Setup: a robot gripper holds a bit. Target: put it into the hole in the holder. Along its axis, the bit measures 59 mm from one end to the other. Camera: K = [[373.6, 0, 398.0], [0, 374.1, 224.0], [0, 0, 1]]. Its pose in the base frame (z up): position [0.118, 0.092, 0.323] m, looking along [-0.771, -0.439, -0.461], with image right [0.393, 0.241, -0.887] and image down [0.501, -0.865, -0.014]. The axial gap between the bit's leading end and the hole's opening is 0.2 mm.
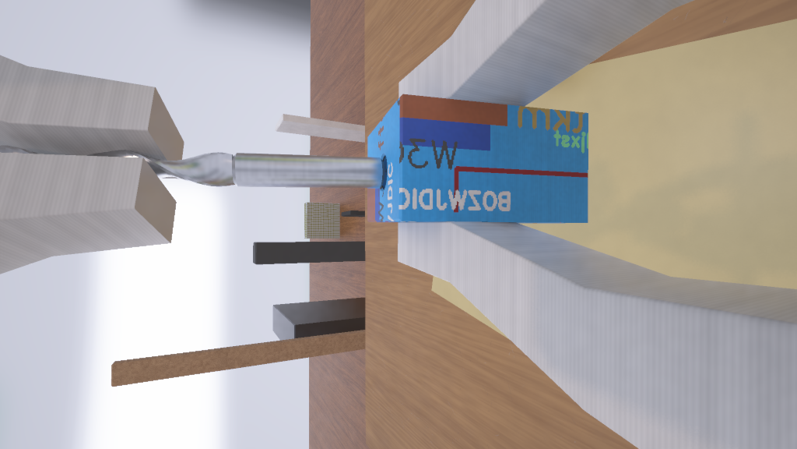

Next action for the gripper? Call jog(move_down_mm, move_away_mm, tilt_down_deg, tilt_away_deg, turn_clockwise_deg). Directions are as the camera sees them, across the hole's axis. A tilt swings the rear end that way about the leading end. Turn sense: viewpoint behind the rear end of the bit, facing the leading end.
jog(-0.1, 0.0, -1, 1, 0)
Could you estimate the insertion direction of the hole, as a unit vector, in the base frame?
[0.18, 0.11, -0.98]
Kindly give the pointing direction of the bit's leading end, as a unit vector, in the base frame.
[0.16, 0.13, -0.98]
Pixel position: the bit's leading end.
[381, 172]
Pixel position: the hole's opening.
[382, 172]
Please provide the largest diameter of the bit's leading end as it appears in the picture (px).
25 px
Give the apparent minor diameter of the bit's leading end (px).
6 px
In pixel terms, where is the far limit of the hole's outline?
[379, 172]
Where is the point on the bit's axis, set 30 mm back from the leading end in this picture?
[213, 169]
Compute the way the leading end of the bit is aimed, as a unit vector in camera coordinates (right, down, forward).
[0.96, -0.02, 0.27]
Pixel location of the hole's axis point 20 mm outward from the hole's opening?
[275, 167]
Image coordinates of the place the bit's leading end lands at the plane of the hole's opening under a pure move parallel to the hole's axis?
[382, 172]
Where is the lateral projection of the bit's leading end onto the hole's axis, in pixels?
[381, 172]
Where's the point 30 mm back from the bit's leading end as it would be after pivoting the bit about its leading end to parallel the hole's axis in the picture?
[213, 165]
